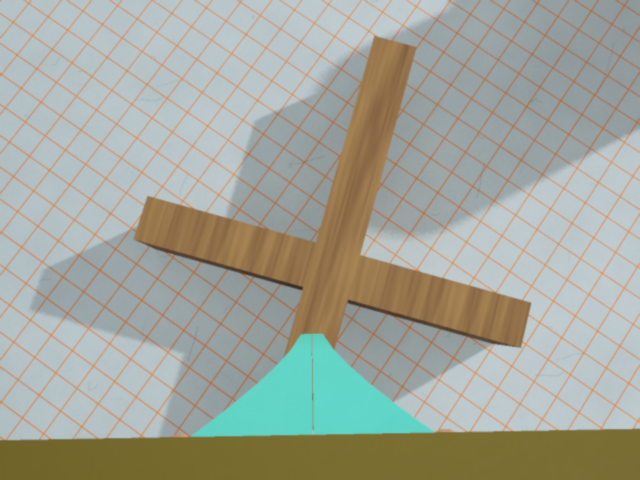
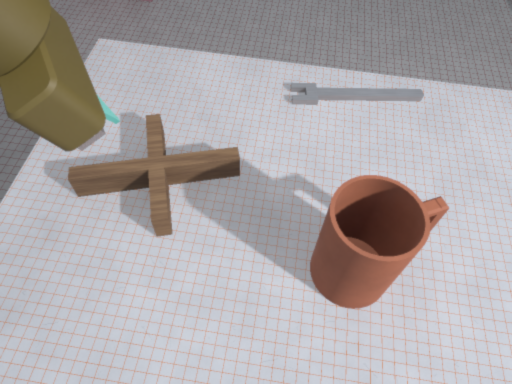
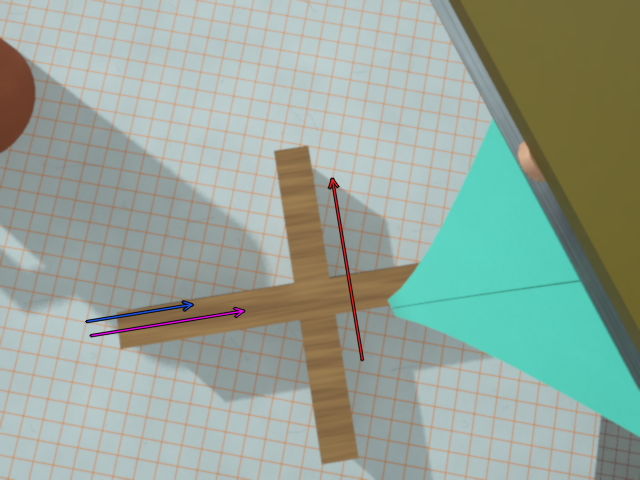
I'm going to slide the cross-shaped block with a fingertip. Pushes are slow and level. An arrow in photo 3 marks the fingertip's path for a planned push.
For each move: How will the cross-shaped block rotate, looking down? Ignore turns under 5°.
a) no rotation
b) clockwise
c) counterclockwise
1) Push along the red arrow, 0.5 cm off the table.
c
